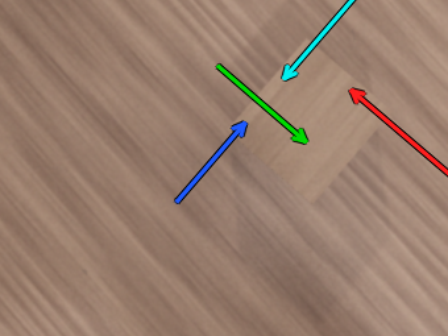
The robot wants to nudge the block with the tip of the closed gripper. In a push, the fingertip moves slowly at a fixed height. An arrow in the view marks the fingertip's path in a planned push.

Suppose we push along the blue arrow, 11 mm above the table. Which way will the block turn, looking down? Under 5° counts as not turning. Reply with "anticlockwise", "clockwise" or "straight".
clockwise
